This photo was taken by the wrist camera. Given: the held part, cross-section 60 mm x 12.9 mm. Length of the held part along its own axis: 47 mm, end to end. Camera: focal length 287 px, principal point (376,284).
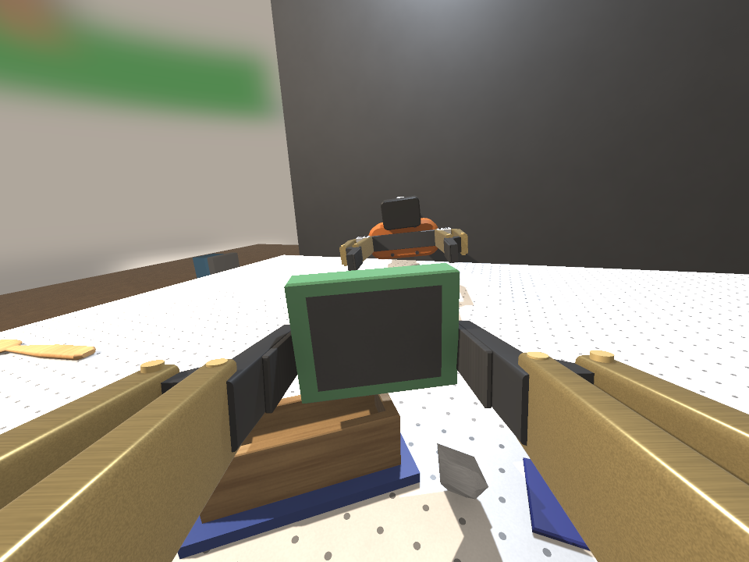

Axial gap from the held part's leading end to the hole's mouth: 8.3 mm
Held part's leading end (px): (379,385)
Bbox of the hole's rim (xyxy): [204, 384, 385, 453]
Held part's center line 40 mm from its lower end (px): (373,291)
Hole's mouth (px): (301,414)
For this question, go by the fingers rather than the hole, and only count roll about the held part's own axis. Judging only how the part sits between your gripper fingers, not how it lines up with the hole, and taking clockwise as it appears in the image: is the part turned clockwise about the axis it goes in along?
No
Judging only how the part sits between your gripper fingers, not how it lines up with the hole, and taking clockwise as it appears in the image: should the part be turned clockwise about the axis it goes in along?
Yes
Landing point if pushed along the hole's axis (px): (380,402)
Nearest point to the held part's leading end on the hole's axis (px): (299,396)
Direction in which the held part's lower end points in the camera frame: [0.06, 0.96, 0.28]
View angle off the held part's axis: 54°
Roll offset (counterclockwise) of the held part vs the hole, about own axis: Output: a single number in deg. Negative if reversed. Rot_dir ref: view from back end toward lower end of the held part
-10
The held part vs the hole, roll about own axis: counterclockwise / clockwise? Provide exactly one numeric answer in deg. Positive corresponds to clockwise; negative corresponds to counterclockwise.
10
